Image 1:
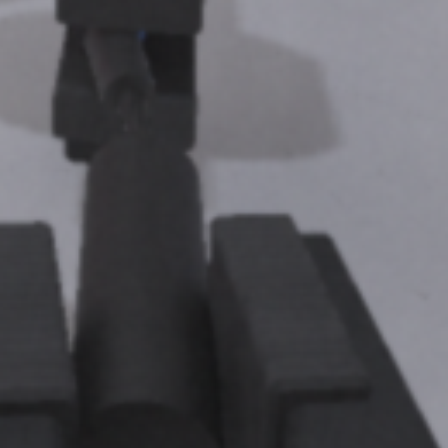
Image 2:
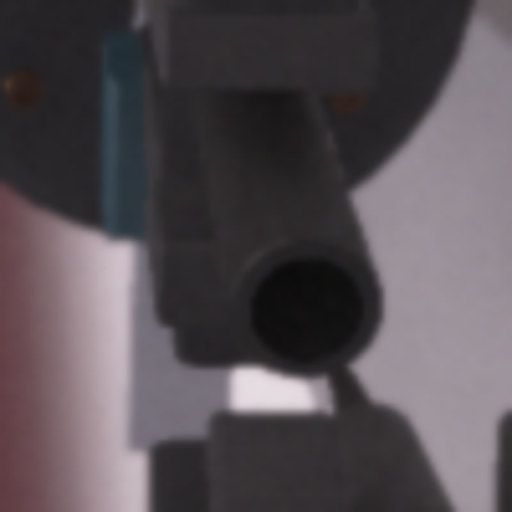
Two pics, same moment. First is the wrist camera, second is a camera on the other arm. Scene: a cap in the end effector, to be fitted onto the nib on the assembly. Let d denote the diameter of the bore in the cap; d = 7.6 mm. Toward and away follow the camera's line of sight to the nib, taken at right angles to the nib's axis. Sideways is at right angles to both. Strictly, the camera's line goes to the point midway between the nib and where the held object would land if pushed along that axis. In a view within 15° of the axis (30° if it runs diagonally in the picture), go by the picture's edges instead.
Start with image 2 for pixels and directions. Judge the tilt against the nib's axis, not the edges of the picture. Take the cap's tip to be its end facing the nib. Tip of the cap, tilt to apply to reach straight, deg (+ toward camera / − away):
8°
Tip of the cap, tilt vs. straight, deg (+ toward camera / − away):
-8°
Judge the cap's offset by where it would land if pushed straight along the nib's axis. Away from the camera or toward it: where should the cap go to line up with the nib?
Away from it
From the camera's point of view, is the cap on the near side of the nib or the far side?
The near side.
